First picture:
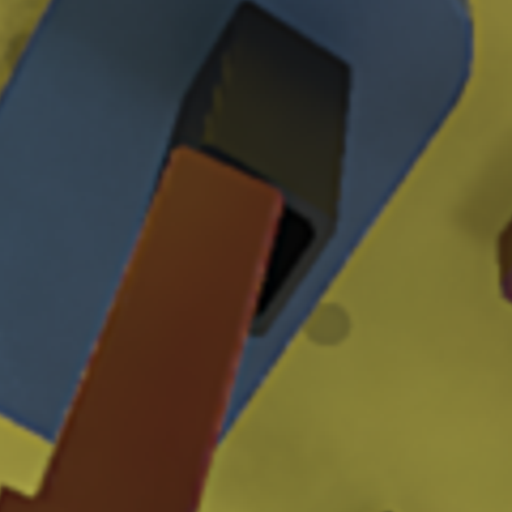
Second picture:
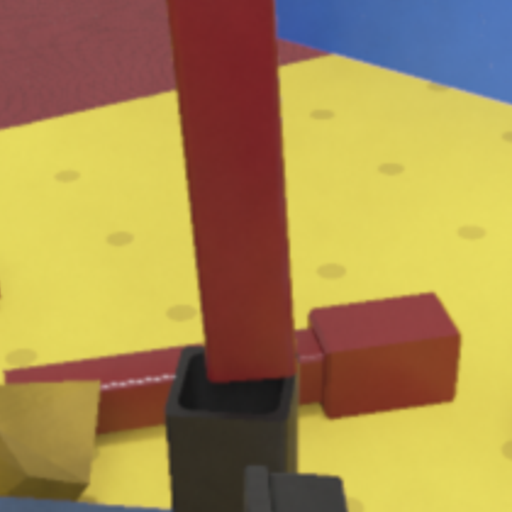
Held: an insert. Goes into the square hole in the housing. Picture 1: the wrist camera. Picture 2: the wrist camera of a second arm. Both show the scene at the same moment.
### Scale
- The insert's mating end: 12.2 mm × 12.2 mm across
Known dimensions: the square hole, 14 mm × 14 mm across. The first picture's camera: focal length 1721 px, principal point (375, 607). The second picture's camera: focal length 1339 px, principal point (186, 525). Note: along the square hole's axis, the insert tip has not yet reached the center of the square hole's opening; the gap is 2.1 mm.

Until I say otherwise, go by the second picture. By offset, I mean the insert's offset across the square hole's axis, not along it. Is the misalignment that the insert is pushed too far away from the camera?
Yes

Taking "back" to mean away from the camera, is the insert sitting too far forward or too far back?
too far back
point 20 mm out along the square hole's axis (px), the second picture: (229, 254)
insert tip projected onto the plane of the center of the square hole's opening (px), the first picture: (212, 209)

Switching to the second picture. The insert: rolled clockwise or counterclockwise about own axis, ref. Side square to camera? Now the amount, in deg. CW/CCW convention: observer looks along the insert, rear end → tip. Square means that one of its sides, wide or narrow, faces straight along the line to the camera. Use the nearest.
2° clockwise
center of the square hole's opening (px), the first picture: (233, 244)
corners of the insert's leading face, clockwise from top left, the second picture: (208, 335), (294, 328), (297, 375), (207, 382)
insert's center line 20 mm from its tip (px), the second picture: (240, 223)
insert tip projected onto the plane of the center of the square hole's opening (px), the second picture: (252, 367)

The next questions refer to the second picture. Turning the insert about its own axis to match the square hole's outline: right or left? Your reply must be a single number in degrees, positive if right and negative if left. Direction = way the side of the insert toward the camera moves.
-8

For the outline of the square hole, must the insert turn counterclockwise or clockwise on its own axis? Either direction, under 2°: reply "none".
clockwise
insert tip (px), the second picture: (252, 355)

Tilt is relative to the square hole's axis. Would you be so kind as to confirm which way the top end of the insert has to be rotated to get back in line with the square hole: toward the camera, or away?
Toward

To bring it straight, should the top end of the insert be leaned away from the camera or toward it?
Lean it 2 degrees toward the camera.
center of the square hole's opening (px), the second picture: (233, 382)
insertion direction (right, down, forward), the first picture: [0.02, -0.60, 0.80]

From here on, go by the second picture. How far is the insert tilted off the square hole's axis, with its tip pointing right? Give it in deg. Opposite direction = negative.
3
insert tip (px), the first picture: (210, 217)
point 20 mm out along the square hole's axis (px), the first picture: (215, 331)
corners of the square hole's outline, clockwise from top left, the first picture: (209, 157), (323, 227), (256, 325), (145, 261)

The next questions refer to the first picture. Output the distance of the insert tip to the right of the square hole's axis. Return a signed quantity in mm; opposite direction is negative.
-2.9

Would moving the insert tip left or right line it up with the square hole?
right
